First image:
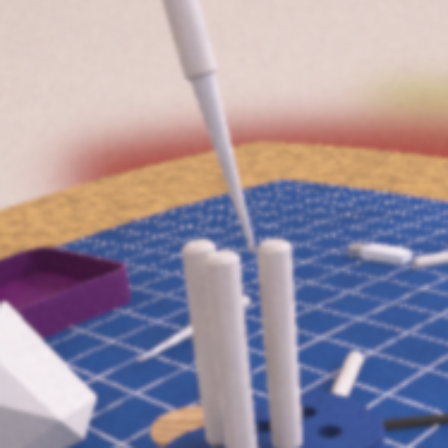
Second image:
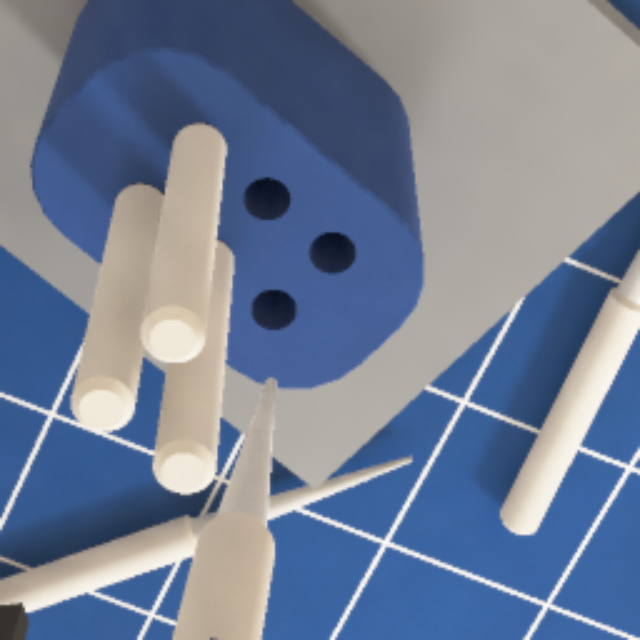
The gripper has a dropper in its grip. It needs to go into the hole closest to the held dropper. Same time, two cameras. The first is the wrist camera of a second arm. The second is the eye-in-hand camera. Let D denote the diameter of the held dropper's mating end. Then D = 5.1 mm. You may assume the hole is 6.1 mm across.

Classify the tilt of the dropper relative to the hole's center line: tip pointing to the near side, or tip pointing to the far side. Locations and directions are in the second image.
Far side
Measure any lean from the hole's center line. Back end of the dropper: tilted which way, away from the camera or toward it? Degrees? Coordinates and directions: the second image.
Toward the camera, 11°
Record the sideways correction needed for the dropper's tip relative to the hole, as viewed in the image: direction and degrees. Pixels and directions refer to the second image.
Left, 3°
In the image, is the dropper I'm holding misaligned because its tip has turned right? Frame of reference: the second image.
Yes
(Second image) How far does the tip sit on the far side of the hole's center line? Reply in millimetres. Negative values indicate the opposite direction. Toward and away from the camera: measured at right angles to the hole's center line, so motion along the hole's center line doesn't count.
0
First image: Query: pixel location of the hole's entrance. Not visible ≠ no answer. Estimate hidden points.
(264, 426)
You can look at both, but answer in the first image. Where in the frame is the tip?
(253, 251)
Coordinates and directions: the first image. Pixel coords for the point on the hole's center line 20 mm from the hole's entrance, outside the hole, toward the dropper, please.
(257, 350)
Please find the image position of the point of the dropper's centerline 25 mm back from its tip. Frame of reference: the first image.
(221, 142)
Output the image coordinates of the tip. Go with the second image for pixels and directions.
(271, 381)
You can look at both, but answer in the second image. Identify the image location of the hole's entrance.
(267, 199)
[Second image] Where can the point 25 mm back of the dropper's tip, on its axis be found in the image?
(251, 476)
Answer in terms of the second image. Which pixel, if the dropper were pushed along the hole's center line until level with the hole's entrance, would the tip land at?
(279, 201)
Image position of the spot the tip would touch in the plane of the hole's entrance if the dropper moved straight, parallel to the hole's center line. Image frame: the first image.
(267, 423)
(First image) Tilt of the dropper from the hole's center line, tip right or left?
Right
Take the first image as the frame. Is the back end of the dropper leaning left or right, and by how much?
Left, 12°
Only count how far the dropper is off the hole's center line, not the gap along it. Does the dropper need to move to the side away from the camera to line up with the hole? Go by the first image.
No
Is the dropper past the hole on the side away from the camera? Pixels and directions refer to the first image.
Yes
